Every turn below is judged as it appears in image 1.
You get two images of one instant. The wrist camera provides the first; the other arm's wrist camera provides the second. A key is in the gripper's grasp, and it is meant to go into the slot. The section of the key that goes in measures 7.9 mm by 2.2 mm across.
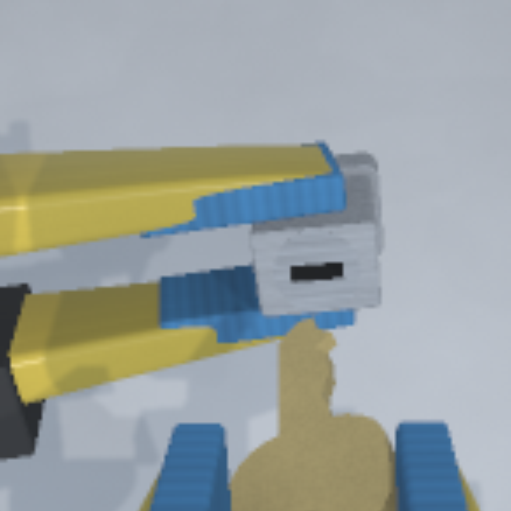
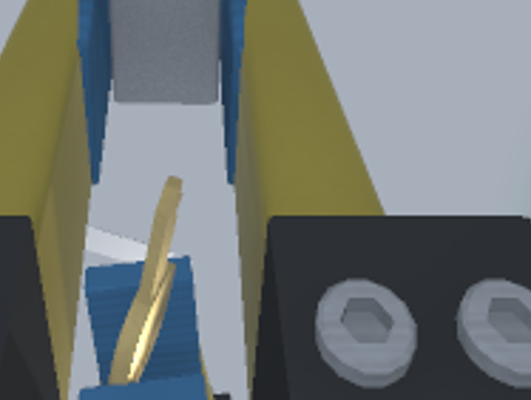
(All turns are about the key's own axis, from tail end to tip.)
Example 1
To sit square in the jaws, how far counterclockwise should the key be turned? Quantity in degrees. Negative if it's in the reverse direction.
-24
